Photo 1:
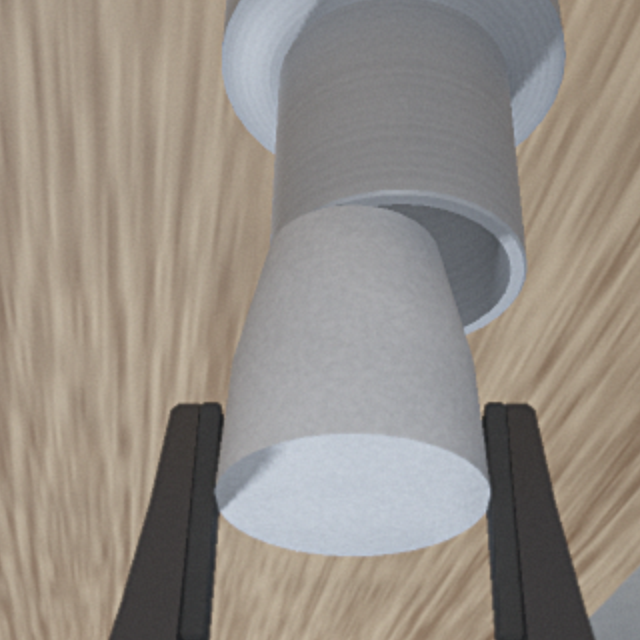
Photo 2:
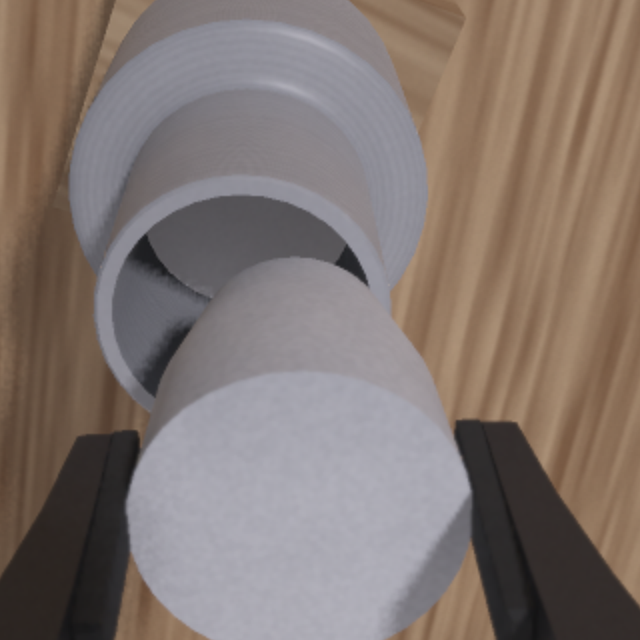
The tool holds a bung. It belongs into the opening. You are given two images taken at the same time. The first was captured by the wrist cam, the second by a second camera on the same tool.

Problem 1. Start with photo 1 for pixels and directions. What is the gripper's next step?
Move the bung 0.0053 m to the right and 0.0036 m away from the viewer. Then guide it straight in.
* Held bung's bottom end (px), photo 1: (353,261)
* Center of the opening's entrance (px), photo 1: (397,278)
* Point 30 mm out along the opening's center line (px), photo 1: (402,498)
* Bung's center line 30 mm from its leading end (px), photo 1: (352,485)
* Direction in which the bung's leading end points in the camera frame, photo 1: [0.00, -0.84, 0.54]
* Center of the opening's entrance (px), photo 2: (242,317)
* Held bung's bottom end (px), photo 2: (294,345)
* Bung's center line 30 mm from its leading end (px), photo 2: (299,510)
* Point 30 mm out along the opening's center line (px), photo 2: (234,475)
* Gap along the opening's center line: 0.0001 m
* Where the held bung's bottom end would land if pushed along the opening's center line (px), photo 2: (294,344)
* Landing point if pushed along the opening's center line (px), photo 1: (353,260)
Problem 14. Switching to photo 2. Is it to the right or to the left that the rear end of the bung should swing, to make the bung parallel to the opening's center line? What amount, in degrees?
0°
